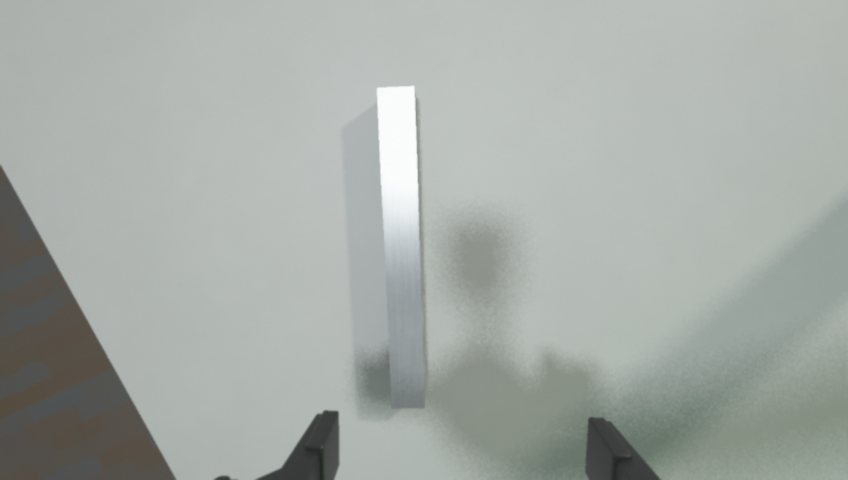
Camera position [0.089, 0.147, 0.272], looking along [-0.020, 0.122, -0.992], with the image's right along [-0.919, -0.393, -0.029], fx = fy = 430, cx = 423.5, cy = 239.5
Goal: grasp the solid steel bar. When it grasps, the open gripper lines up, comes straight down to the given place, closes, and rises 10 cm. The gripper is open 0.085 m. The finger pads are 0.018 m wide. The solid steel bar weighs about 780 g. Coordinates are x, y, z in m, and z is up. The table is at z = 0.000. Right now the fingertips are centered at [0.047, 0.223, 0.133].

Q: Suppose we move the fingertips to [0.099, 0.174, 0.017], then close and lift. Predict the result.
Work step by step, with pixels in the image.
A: Open fingertips: [331, 223] and [474, 225]
Their height above the table: 0.017 m
Way in: clear.
The fingers overlap it by 0.009 m from their tips.
Width at the pads: 0.020 m
Once gripped, the pads press on it head-on.
Weight: about 780 g
Center of mass: [404, 251], 0.017 m horizontally from the middle of where it's gripped
The pads can hold that.
Answer: It's held firmly, and lifts cleanly.

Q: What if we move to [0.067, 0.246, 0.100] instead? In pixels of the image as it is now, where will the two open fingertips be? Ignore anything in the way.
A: [293, 421] and [492, 426]

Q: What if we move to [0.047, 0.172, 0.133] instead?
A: [395, 308] and [653, 313]

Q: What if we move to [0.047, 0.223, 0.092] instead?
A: [360, 385] and [554, 390]

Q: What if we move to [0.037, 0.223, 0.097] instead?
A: [379, 398] and [578, 403]

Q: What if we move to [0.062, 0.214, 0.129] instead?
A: [311, 393] and [554, 399]

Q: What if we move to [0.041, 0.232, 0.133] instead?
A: [344, 466] and [588, 473]
